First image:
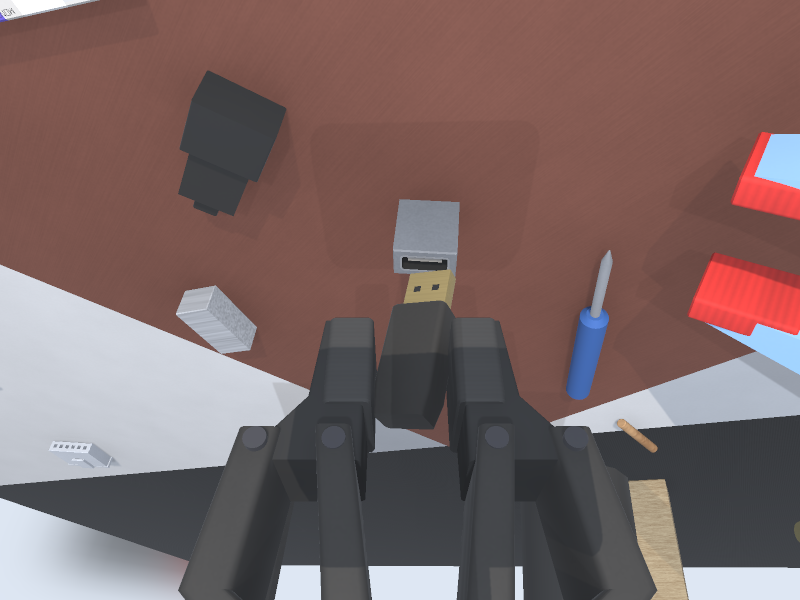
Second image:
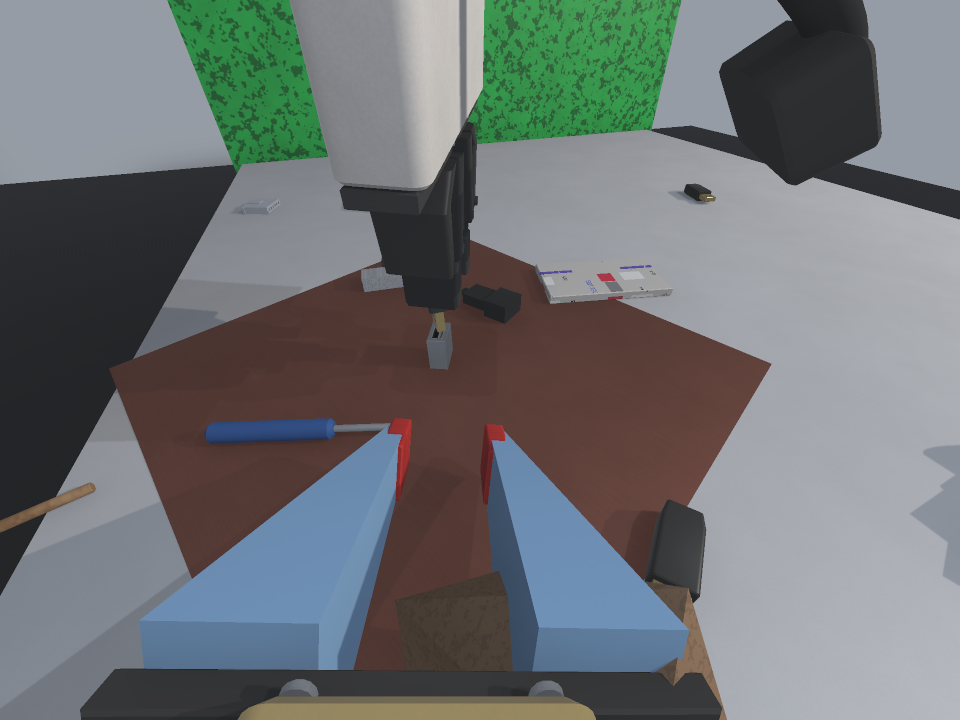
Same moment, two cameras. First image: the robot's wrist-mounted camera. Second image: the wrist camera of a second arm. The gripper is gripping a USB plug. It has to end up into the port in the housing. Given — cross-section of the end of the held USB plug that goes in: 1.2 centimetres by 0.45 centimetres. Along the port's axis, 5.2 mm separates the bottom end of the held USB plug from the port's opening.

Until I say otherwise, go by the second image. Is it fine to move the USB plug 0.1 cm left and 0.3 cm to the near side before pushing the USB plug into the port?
No. That move goes the wrong way. Swing the USB plug's rear end 7° to the near side, pivoting on its tip. Turn it 23° clockwise, as seen from its rear end. Shift the USB plug 0.1 cm left and 0.3 cm to the far side. Then slide it straight in.
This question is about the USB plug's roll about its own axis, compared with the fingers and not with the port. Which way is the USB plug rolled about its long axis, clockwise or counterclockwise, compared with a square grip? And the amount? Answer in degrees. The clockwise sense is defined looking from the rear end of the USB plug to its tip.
25° counterclockwise
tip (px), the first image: (433, 275)
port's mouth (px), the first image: (424, 264)
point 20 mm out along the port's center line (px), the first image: (419, 323)
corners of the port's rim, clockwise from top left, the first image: (401, 256), (447, 259), (446, 271), (402, 268)
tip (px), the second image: (439, 326)
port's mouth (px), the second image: (438, 331)
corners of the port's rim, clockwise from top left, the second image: (436, 324), (445, 324), (441, 338), (431, 338)
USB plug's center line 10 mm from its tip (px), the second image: (437, 310)
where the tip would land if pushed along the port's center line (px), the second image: (440, 334)
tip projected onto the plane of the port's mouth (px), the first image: (434, 261)
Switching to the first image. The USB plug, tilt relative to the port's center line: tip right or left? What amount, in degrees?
6° right
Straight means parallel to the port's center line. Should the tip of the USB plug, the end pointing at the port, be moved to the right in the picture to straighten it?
No
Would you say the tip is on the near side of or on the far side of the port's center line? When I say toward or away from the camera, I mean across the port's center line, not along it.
near side
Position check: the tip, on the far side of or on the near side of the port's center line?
near side
